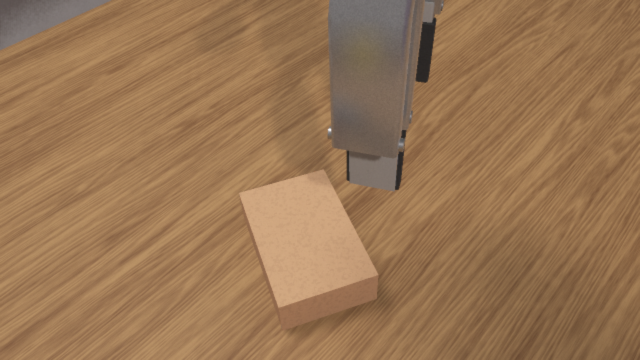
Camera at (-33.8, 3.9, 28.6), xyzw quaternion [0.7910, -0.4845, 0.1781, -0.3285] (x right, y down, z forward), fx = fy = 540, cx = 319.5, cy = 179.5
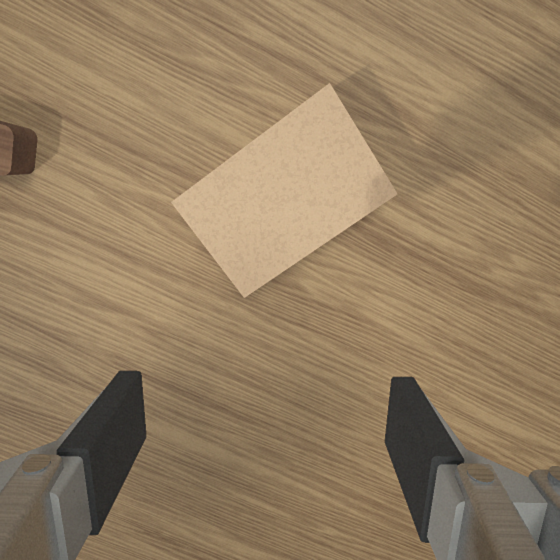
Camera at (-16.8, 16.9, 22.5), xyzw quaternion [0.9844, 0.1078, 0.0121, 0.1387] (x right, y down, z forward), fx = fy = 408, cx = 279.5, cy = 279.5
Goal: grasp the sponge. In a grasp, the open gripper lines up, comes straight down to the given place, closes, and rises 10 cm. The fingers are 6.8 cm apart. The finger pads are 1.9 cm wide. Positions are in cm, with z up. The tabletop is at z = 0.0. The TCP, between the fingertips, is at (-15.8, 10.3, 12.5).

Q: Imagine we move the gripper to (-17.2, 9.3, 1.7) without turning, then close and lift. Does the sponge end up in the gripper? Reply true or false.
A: false
